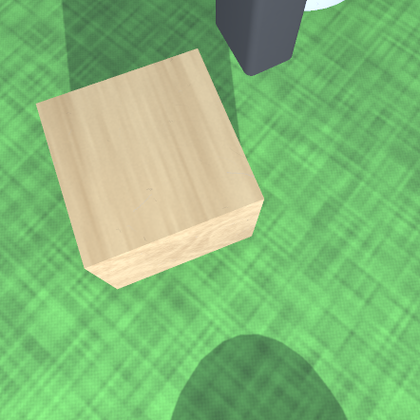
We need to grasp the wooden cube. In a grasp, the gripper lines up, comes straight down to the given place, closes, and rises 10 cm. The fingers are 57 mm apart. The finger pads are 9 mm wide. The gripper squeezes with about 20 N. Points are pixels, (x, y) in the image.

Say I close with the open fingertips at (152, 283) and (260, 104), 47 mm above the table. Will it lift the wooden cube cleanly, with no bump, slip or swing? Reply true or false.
false
